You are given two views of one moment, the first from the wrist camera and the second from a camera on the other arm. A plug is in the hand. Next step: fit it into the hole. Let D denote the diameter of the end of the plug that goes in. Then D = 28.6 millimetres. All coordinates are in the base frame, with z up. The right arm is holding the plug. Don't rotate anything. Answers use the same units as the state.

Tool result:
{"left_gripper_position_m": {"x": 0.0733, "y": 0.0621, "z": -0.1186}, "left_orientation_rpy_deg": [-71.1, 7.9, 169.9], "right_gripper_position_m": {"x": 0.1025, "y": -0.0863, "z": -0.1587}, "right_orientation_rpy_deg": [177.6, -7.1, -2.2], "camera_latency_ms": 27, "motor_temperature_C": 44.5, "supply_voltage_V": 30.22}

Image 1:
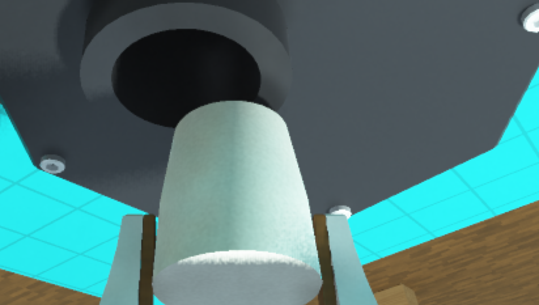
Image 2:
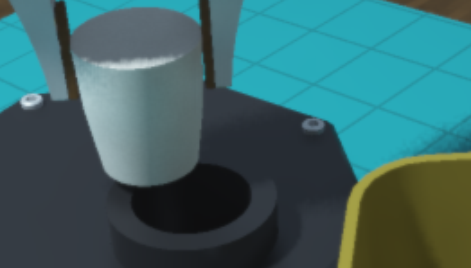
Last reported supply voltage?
30.22 V
